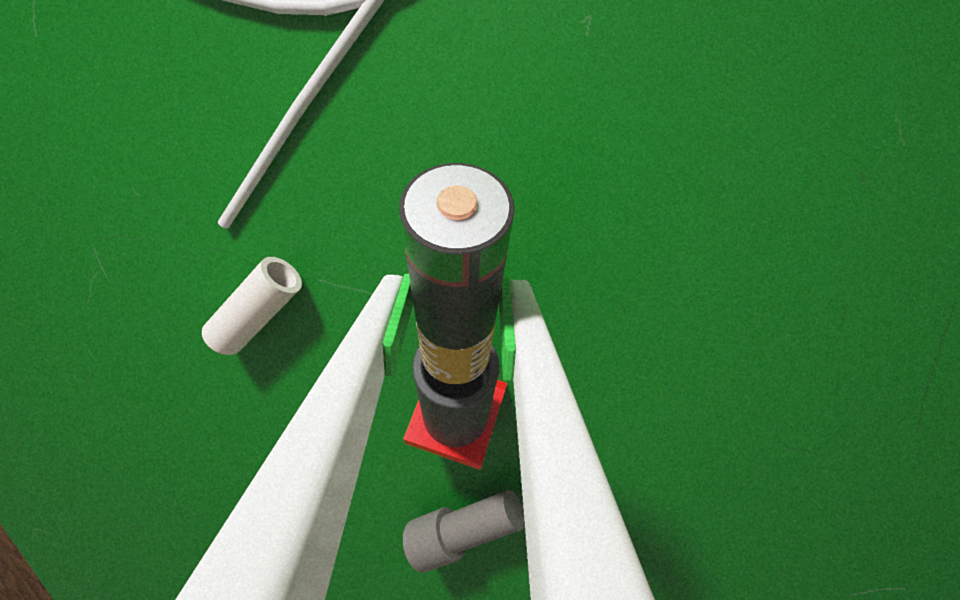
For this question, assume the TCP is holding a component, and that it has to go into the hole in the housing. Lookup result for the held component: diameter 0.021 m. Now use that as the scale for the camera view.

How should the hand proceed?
It's lined up and straight, so slide it straight in.
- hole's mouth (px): [456, 365]
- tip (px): [455, 351]
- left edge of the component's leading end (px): [421, 351]
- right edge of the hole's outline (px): [489, 365]
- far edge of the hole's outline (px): [456, 334]
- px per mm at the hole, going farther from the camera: 2.9
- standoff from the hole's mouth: 11.4 mm
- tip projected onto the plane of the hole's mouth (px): [455, 364]
